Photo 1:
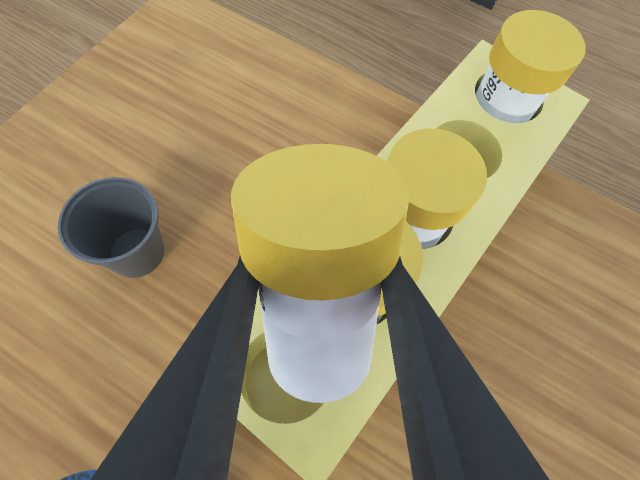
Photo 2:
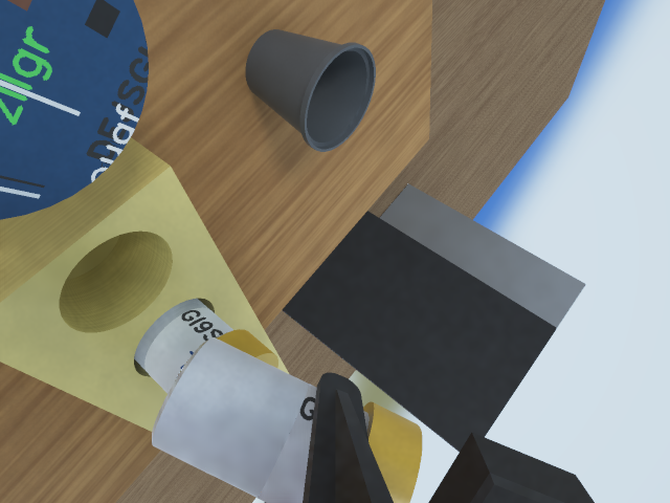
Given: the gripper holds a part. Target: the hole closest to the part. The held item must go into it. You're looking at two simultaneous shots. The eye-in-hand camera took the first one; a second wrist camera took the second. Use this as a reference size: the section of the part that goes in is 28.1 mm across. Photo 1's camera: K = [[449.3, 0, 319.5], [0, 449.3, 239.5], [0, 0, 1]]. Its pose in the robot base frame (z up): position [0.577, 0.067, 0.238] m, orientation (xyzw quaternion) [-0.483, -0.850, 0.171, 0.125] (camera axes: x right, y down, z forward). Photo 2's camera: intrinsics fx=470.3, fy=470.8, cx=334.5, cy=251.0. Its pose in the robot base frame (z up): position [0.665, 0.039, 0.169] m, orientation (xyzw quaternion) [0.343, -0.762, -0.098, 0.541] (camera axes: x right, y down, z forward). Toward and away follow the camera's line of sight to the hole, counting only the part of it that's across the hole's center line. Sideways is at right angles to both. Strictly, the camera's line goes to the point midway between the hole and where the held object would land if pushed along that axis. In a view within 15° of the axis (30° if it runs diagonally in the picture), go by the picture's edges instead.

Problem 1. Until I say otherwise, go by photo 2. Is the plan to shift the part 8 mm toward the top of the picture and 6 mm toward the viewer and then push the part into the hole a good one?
Not yet. Swing the part's rear end 17° toward the bottom of the picture and 17° toward the viewer, pivoting on its leading end. Then make that move, and guide it straight in.
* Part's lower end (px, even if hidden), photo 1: (319, 356)
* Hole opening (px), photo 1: (286, 372)
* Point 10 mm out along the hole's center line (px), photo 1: (285, 368)
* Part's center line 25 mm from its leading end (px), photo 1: (319, 297)
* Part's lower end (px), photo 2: (182, 388)
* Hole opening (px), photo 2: (121, 283)
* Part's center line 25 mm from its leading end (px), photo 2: (273, 433)
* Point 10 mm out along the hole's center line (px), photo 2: (143, 304)
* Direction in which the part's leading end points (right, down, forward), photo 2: [-0.90, -0.43, 0.02]
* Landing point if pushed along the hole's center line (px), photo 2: (108, 313)
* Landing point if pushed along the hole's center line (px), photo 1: (315, 373)
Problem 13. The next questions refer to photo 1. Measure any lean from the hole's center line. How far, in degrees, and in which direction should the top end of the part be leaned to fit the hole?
2° to the right
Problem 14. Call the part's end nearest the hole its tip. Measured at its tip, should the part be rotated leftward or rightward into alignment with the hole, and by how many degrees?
Leftward, 2°
